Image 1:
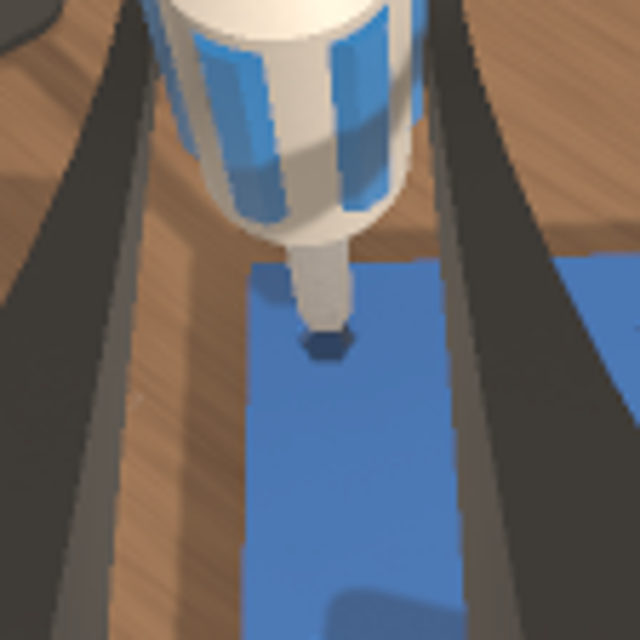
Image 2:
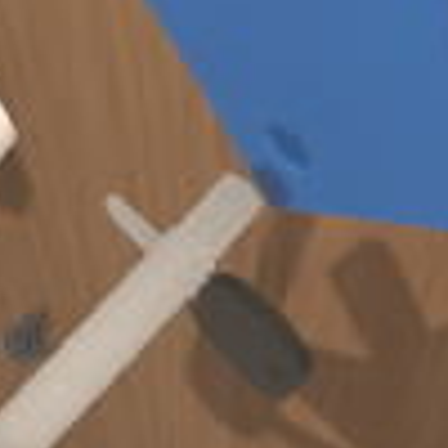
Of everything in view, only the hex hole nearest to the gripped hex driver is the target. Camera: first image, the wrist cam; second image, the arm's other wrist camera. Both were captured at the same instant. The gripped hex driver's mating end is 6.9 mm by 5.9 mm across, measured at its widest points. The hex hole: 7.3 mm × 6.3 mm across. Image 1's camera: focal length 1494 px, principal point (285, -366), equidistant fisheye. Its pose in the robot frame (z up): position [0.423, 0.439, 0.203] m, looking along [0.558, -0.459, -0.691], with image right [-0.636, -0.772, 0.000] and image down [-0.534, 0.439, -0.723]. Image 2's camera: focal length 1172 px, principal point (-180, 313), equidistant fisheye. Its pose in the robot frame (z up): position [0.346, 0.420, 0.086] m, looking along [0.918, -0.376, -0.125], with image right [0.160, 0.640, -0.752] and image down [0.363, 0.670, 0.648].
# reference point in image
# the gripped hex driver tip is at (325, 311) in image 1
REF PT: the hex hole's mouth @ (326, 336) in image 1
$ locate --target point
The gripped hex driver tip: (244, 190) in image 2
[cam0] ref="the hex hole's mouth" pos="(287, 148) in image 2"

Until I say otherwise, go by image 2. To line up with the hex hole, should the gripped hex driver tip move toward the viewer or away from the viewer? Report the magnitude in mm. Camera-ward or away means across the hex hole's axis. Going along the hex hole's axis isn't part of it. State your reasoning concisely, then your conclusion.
Image 2: tip at (244, 190), hex hole at (287, 148)
Image 1: tip at (325, 311), hex hole at (326, 336)
Let g be the gap along the axis, d the offset away from image 2's camera, and s the offset downward in image 2
s ≈ -0.1 mm
In image 2 it looks 7.3 mm out along the axis: 0.87 g + 0.49 d = 7.3
In image 1 it looks 3.3 mm out along the axis: 0.33 g + 0.8 d - 0.49 s = 3.3
Solving: g = 7.9 mm, d = 0.8 mm
Final answer: toward, 0.8 mm
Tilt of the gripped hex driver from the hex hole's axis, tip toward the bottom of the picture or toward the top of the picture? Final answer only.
up
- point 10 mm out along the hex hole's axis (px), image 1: (328, 310)
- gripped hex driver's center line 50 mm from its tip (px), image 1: (304, 144)
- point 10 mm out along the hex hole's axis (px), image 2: (235, 199)
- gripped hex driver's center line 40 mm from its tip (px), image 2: (21, 432)
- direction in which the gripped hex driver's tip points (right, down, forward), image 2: [0.71, -0.70, 0.12]
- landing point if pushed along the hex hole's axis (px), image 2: (284, 150)
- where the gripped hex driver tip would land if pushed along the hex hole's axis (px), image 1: (324, 331)
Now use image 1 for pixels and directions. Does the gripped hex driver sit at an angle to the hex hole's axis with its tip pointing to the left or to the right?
right
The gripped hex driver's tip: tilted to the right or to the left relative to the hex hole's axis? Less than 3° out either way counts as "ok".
right
